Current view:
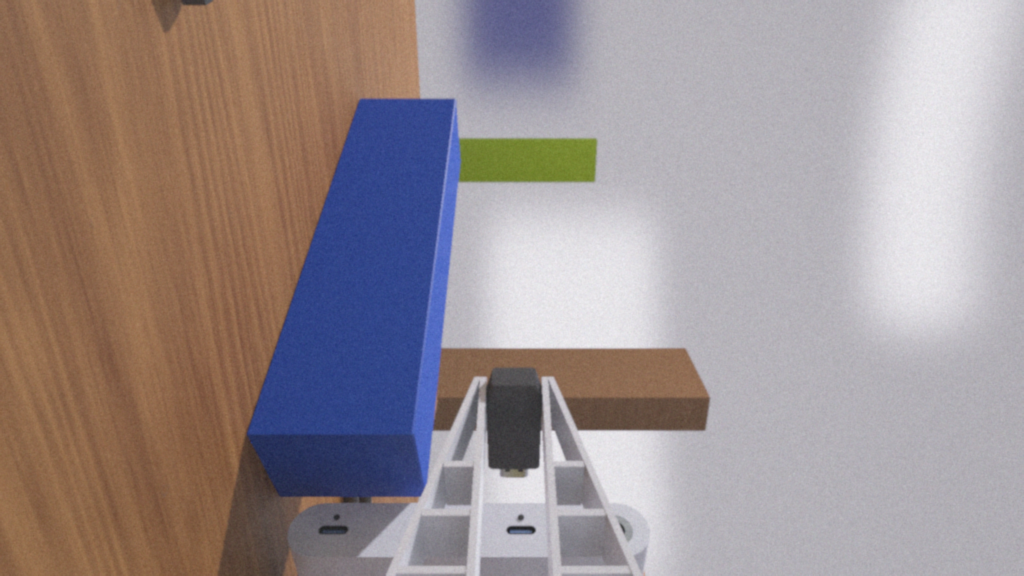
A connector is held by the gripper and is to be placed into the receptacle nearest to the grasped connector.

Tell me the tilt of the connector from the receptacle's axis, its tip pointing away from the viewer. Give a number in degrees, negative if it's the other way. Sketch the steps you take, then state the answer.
Tip at [513, 474]
30 mm back along its center line: [514, 398]
If it were straight, that would be at [513, 395]
The difference has a component of 3.0 px toward the viewer
At about 2.63 px/mm, that's 3.0 / 2.63 = 1.1 mm
Its tail end leans asin(1.1 / 30) = 2° that way, so its tip points away from the viewer
=> 2
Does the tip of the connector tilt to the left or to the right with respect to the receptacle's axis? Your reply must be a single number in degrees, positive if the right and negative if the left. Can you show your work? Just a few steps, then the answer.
Tip at [513, 474]
30 mm back along its center line: [514, 398]
If it were straight, that would be at [513, 395]
The difference has a component of 0.2 px to the right
At about 3.86 px/mm, that's 0.2 / 3.86 = 0.1 mm
Its tail end leans asin(0.1 / 30) = 0° that way
=> 0
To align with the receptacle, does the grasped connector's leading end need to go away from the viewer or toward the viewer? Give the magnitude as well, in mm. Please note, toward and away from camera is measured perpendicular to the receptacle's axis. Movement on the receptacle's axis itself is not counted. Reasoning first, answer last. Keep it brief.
Tip at [513, 474], receptacle at [521, 530]
Gap along the axis ≈ 20.8 mm
Pushed straight in, it lands at [513, 522]
Its miss has a component of 8.0 px away from the viewer
Scale that way ≈ 2.83 px/mm
Offset = 8.0 / 2.83 = 2.8 mm
=> 2.8 mm toward
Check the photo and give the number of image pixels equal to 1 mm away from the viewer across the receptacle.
2.9
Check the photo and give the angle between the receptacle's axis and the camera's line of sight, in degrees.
37
